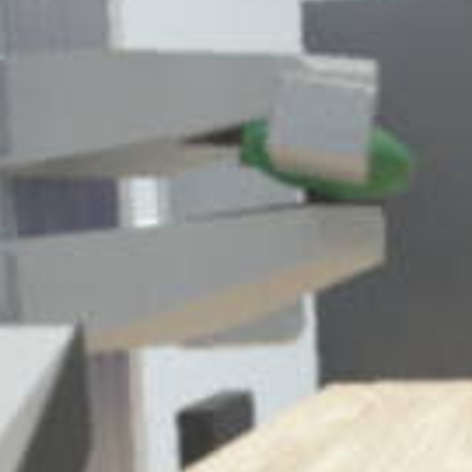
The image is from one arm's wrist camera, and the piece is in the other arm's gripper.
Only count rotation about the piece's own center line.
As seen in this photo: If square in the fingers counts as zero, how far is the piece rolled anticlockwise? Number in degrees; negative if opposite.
-13
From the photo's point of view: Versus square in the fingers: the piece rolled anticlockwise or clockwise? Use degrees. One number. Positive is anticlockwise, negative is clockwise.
-13
